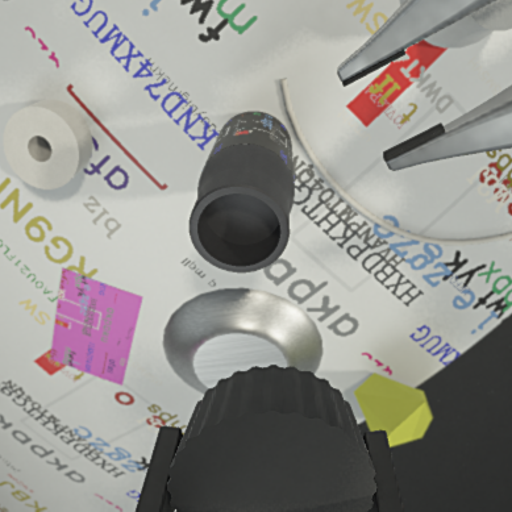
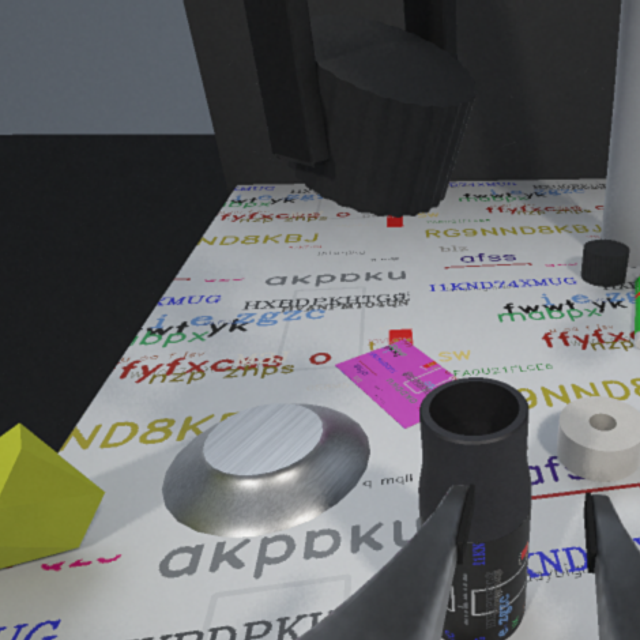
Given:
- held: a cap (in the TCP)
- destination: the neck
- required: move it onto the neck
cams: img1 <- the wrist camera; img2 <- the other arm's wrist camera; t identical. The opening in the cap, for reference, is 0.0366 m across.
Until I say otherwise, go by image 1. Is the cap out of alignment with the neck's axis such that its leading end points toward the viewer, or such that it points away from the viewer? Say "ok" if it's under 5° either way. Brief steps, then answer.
If it were straight, the cap would be seen about 49° from end-on
It's seen about 27° from end-on
Its tail end leans 49 - 27 = 22° toward the viewer, so its leading end points away from the viewer
Answer: away

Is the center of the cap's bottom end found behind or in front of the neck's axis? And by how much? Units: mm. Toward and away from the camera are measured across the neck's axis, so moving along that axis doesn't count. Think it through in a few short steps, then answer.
Image 1: leading end at (273, 435), neck at (238, 231)
Image 2: leading end at (369, 168), neck at (474, 406)
Let g be the gap along the axis, d the offset away from image 1's camera, and s the offset to the right in image 1
s ≈ 15.2 mm
In image 1 it looks 51.1 mm out along the axis: 0.45 g + 0.89 d - 0.08 s = 51.1
In image 2 it looks 61.2 mm out along the axis: 0.8 g + 0.4 d - 0.45 s = 61.2
Solving: g = 74.5 mm, d = 21.1 mm
Answer: behind, 21.1 mm

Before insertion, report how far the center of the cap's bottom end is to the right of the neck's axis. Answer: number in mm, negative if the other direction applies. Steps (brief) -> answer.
Leading end at (273, 435), neck at (238, 231)
Gap along the axis ≈ 74.7 mm
Pushed straight on, it lands at (276, 284)
Its miss has a component of 43.0 px to the right
Scale that way ≈ 2.82 px/mm
Offset = 43.0 / 2.82 = 15.2 mm
Answer: 15.2
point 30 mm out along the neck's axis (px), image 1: (230, 274)
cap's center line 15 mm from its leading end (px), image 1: (272, 463)
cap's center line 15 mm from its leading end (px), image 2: (380, 113)
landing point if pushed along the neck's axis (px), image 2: (394, 403)
